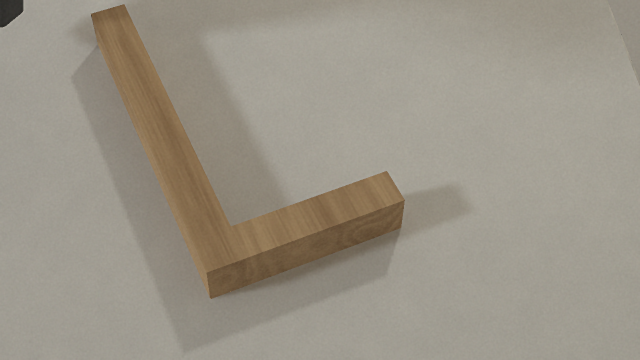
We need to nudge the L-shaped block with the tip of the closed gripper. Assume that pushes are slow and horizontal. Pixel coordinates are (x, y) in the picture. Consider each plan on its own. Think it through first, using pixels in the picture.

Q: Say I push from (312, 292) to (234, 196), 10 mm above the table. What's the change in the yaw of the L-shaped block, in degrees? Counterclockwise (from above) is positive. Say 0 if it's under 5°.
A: Center of mass: (209, 165)
Looking along the push, its line passes 1 mm left of the center of mass.
That leaves almost no lever to turn it.
Answer: 0

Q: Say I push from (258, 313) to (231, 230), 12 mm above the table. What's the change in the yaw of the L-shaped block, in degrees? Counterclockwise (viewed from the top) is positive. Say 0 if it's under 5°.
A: Center of mass: (209, 165)
The line of the push goes through the center of mass.
That leaves almost no lever to turn it.
Answer: 0

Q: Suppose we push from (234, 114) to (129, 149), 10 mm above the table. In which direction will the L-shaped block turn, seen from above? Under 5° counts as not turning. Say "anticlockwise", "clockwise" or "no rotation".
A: Center of mass: (209, 165)
Looking along the push, its line passes 19 mm right of the center of mass.
Pushing on the right turns it counterclockwise.
Answer: anticlockwise

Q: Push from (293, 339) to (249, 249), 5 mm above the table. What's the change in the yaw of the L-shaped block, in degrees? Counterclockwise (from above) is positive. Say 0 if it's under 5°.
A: Center of mass: (209, 165)
The line of the push goes through the center of mass.
That leaves almost no lever to turn it.
Answer: 0

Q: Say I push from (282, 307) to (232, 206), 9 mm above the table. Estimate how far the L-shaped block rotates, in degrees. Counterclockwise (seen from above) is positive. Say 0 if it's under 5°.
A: Center of mass: (209, 165)
Looking along the push, its line passes 1 mm right of the center of mass.
That leaves almost no lever to turn it.
Answer: 0
